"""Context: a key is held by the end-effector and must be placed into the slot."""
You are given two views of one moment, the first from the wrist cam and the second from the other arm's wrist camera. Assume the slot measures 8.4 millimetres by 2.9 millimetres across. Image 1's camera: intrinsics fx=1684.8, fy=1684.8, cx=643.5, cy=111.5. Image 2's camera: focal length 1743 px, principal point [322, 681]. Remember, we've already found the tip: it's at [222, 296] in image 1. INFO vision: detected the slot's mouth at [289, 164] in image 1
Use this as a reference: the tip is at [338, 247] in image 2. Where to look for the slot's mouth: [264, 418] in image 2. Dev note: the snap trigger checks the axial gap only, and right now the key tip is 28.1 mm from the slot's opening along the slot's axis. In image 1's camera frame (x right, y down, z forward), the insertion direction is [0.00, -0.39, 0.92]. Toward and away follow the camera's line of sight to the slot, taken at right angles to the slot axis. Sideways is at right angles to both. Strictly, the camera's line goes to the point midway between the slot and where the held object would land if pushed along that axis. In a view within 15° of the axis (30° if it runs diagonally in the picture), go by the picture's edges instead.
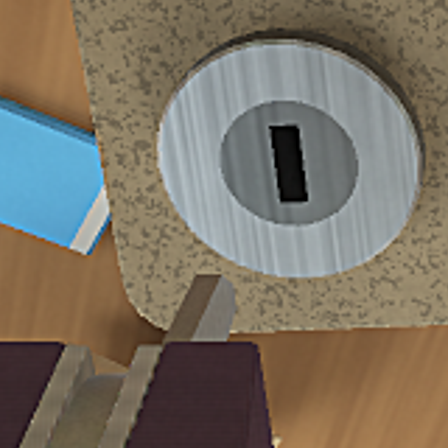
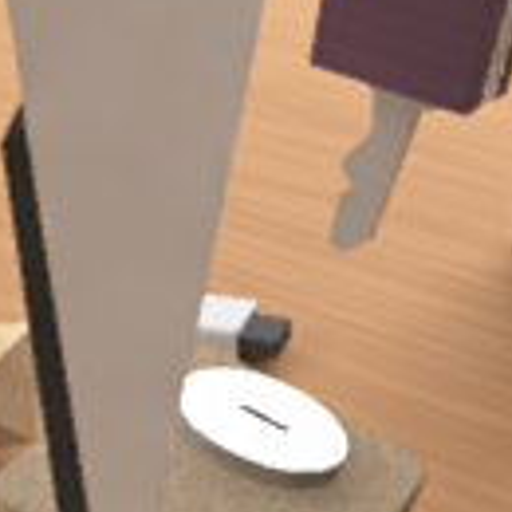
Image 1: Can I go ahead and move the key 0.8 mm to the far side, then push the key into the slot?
Not yet. Roll the key 2° counterclockwise, as seen from its back end. Then make that move, and slide it straight in.
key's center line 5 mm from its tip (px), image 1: [207, 328]
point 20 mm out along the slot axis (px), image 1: [244, 260]
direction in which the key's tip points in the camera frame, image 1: [0.00, -0.41, 0.91]
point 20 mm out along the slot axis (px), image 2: [312, 296]
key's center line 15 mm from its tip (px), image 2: [378, 143]
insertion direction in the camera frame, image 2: [-0.35, 0.76, 0.55]
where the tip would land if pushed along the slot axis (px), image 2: [269, 421]
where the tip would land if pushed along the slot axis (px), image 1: [288, 155]

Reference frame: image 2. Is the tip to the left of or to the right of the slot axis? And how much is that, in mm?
0.9 mm right

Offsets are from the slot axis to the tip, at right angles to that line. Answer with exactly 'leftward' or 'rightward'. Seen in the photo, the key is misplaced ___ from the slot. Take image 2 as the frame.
rightward
